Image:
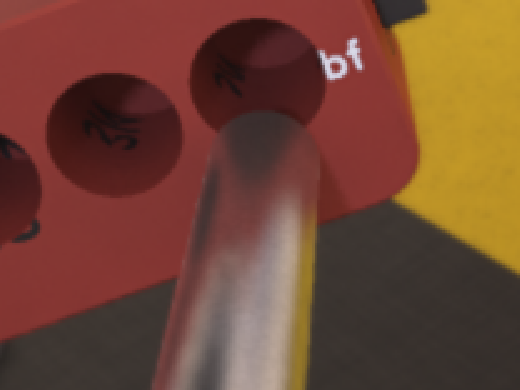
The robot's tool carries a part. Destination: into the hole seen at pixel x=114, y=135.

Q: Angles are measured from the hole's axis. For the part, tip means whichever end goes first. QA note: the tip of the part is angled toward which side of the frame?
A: Right
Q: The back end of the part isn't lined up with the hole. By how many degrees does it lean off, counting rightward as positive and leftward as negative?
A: -2.1°
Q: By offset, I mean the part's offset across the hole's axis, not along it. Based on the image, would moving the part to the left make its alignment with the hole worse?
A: No
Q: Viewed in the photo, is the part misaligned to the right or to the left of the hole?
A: Right
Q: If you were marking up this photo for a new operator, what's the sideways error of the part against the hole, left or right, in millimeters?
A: Right, 21.8 mm
